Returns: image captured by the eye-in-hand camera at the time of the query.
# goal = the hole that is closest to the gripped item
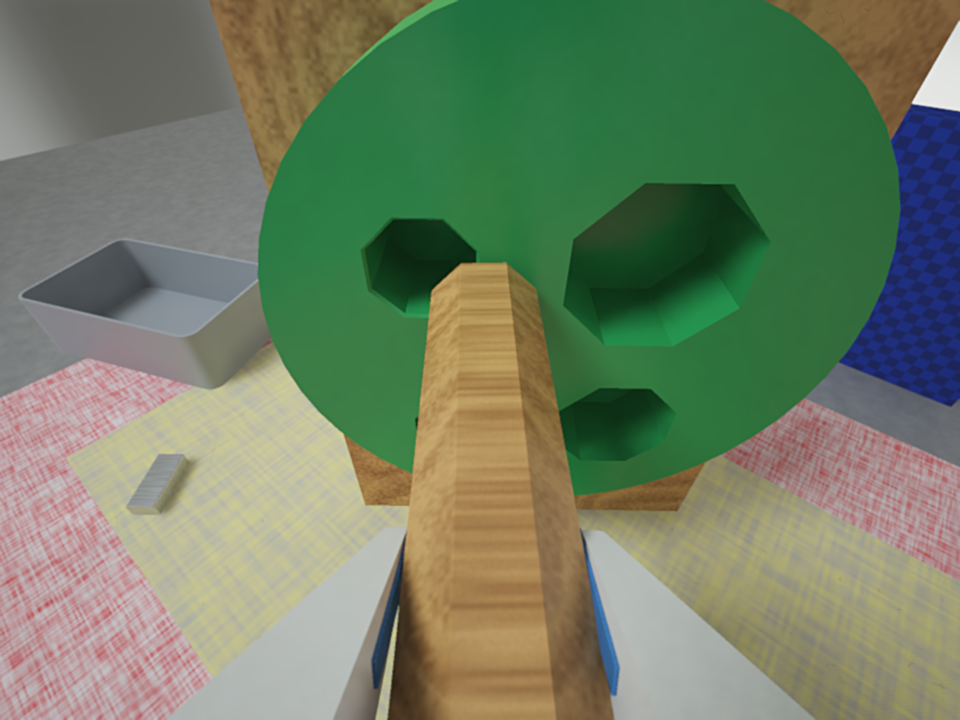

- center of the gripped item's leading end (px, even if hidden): (483, 305)
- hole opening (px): (421, 272)
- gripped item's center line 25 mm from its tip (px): (485, 354)
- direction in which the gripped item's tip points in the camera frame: [-0.02, -0.68, 0.73]
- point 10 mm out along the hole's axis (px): (418, 289)
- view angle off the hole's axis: 33°
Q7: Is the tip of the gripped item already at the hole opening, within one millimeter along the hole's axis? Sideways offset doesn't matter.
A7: yes
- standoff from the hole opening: 0.7 mm
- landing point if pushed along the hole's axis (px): (484, 303)
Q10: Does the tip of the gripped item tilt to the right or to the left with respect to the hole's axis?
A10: left
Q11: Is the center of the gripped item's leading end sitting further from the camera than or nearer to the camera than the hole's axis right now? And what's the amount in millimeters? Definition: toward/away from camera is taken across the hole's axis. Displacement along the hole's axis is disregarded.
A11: 9.7 mm further
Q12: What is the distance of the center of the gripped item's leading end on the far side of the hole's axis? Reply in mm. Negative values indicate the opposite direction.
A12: 9.7
